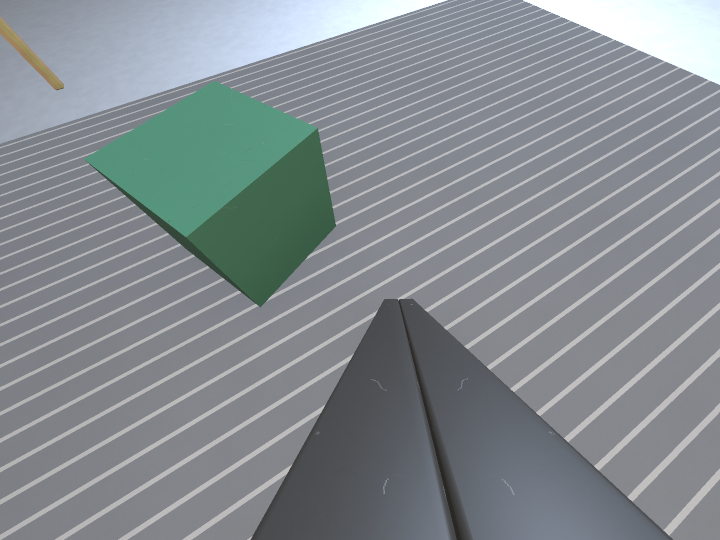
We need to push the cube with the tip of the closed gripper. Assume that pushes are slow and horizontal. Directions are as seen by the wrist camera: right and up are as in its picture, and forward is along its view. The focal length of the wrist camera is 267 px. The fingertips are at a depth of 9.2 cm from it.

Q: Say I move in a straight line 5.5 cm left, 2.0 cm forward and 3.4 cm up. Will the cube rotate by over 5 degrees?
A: No.

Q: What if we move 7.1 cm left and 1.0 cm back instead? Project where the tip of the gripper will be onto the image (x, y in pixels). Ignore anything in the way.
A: [170, 322]

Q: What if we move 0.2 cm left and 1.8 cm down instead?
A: [391, 368]

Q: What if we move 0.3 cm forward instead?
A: [396, 315]

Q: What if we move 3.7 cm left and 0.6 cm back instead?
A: [286, 320]
